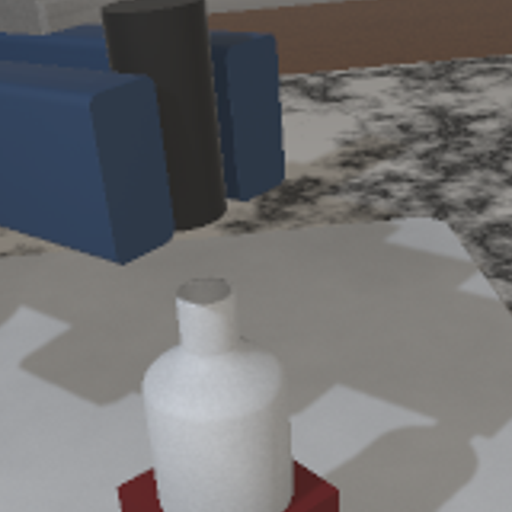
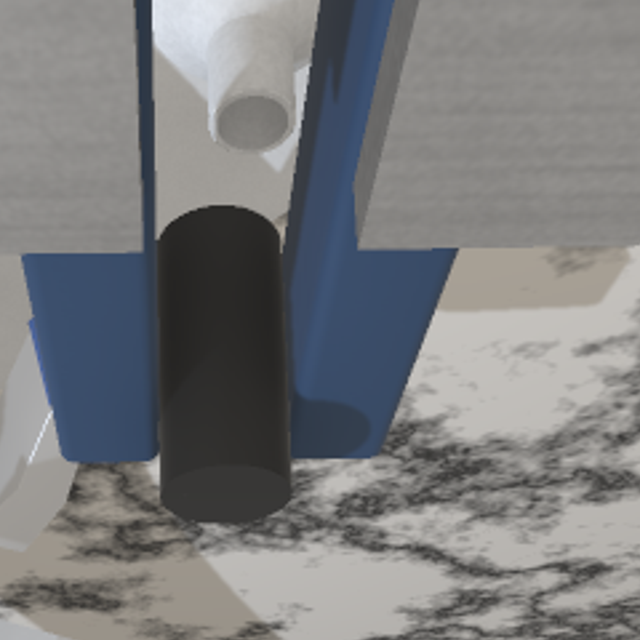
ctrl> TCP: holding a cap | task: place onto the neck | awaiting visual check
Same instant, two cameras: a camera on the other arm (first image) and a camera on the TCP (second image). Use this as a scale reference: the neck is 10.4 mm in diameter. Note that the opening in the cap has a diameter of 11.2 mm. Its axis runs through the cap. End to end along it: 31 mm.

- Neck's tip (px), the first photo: (205,290)
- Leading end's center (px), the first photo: (181,214)
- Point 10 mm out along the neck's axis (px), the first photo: (199,236)
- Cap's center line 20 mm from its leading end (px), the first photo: (163,85)
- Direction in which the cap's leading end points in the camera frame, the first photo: [0.11, 0.86, 0.50]
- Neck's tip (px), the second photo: (252,124)
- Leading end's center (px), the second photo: (218,247)
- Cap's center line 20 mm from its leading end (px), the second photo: (223,402)
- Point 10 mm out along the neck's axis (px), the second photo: (255,198)
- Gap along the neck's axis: 16 mm
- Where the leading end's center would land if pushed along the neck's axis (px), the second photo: (215,129)
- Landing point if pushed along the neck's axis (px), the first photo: (191,302)
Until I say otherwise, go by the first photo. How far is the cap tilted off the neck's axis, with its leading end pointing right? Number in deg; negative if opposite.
1
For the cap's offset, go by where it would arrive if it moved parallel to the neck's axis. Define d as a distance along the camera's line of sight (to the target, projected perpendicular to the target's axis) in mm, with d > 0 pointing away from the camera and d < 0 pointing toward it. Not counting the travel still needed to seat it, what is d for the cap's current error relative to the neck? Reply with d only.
-4
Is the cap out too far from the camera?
No
